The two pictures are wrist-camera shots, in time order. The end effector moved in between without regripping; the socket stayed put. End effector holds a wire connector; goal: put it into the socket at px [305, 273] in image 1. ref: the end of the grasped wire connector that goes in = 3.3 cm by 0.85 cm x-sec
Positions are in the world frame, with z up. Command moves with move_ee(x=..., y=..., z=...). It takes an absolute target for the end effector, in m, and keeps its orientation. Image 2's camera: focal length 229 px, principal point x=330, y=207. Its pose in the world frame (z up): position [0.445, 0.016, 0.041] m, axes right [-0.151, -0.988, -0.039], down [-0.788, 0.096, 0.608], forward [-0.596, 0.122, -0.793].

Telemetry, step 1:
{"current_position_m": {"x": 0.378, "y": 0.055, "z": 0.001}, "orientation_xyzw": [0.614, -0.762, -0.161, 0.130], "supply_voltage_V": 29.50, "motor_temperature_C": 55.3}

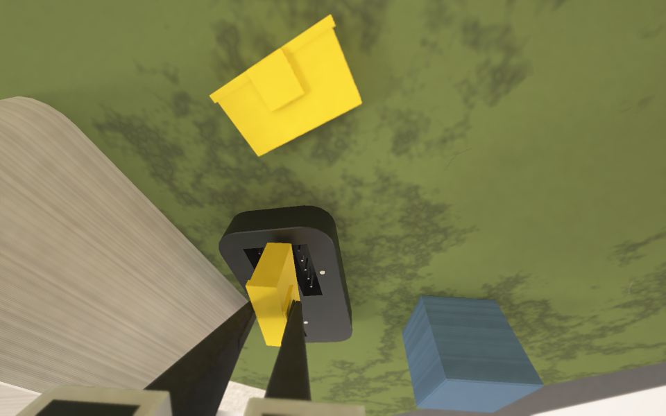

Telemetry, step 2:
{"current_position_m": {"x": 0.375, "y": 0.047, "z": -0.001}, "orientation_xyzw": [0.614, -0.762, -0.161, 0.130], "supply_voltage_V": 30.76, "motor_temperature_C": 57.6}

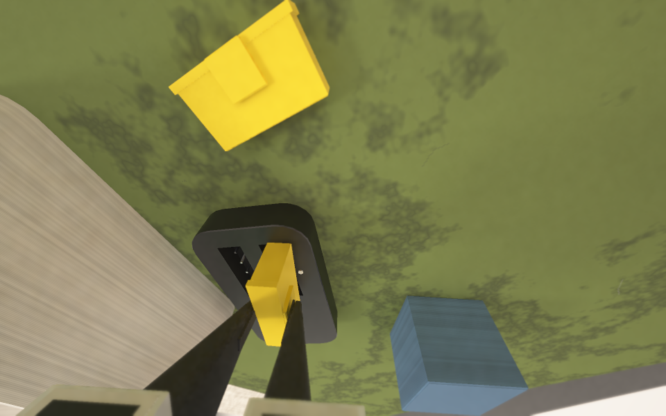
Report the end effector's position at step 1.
{"x": 0.378, "y": 0.055, "z": 0.001}
